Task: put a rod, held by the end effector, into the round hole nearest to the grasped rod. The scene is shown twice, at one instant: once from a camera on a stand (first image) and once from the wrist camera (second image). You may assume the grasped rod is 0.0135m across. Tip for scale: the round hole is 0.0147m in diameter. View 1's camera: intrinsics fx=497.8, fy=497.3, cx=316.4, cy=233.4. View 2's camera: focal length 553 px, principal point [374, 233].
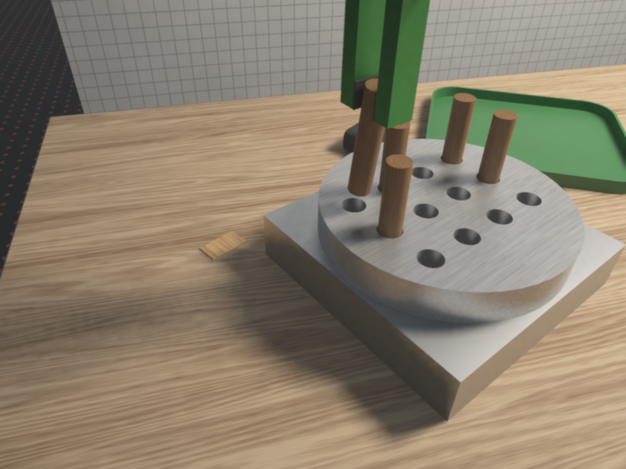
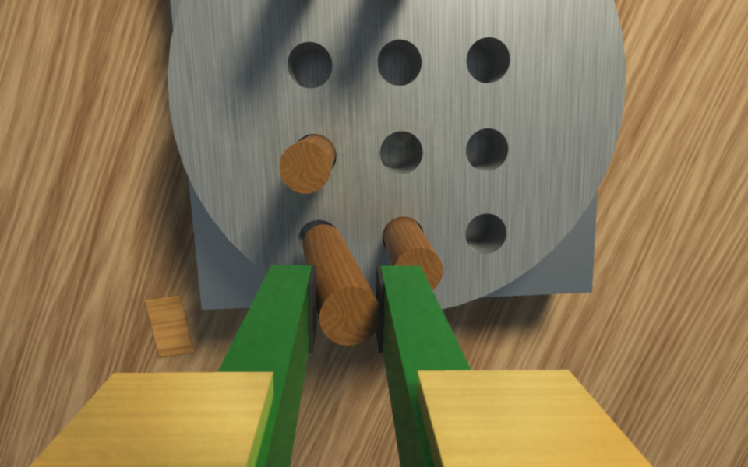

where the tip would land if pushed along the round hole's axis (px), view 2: [324, 236]
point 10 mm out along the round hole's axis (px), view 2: [317, 247]
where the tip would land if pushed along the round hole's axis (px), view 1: [357, 205]
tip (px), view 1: [359, 188]
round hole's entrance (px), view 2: [319, 240]
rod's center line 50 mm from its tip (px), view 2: [342, 294]

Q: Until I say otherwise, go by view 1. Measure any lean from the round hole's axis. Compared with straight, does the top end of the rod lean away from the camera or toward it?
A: toward
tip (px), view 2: [323, 244]

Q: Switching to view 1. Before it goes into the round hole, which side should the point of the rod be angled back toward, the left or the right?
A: It should be angled back toward the right.
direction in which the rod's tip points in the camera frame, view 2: [-0.18, -0.22, 0.96]

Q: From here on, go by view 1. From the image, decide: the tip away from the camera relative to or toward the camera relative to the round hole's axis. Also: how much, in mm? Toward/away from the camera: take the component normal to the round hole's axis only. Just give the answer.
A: toward, 1 mm

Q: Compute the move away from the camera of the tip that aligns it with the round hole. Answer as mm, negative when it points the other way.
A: 1

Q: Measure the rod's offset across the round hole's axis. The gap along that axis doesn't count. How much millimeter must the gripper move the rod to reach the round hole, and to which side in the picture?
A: 2 mm to the left

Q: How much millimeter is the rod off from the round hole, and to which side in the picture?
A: 2 mm to the right
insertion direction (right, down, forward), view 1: [-0.02, 0.78, 0.63]
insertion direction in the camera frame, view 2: [-0.05, -0.21, 0.98]
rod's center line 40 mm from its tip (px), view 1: [370, 129]
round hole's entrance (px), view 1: [353, 205]

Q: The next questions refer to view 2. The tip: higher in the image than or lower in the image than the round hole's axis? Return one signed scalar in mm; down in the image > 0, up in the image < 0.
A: -1

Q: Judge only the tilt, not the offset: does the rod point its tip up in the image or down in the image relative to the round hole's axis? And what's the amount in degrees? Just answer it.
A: up, 1 degree
